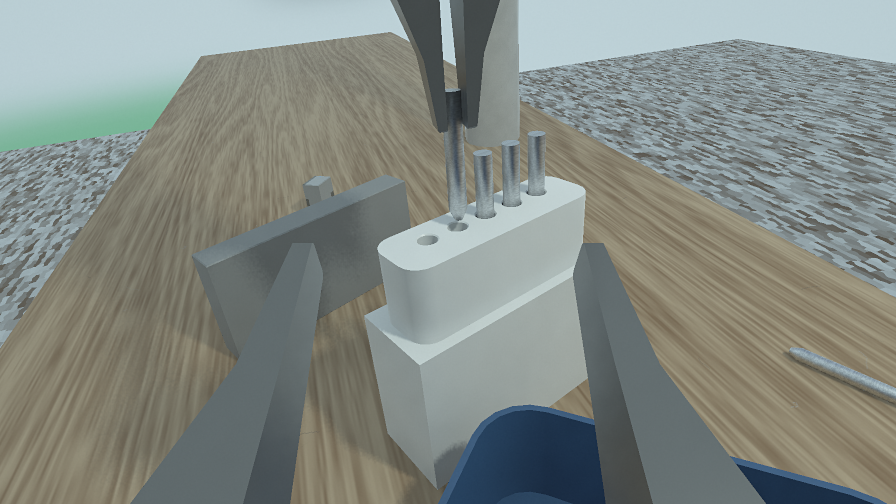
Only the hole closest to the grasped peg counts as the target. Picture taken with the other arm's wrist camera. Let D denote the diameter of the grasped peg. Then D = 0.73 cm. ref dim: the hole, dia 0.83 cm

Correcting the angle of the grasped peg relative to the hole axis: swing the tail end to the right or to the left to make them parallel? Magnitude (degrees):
1° left
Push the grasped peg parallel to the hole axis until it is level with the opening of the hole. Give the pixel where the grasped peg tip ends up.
x=459, y=224
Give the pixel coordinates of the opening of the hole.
x=457, y=226
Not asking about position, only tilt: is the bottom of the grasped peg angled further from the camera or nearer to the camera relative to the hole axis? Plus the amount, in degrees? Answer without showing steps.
4° nearer
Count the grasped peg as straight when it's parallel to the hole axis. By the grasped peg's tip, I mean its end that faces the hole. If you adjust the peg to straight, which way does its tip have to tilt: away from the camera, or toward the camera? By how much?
Away from the camera, 4 degrees
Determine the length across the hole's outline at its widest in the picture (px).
21
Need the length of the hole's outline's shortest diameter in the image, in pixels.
10
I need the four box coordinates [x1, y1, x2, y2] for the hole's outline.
[447, 221, 467, 231]
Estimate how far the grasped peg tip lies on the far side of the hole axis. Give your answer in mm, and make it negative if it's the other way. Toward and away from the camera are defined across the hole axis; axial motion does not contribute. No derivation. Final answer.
1.7
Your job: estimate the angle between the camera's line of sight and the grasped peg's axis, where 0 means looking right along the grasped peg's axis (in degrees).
67
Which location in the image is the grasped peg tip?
x=458, y=219
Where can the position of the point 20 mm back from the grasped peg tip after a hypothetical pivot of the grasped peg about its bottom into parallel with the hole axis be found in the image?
x=455, y=171
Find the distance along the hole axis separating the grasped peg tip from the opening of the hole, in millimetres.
2.1
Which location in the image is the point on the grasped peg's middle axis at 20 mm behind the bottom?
x=455, y=170
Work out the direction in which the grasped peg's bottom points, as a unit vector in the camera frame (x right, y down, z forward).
[0.07, 0.89, 0.45]
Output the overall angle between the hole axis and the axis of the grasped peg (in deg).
4
